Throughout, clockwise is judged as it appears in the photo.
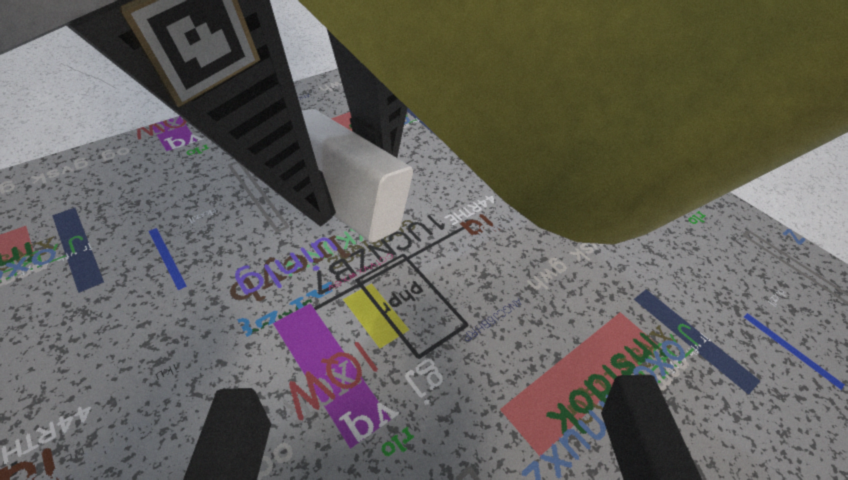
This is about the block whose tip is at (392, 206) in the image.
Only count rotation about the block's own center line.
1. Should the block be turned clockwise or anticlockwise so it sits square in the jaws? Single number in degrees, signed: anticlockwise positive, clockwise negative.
24
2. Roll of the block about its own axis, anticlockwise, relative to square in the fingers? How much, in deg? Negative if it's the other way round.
-24
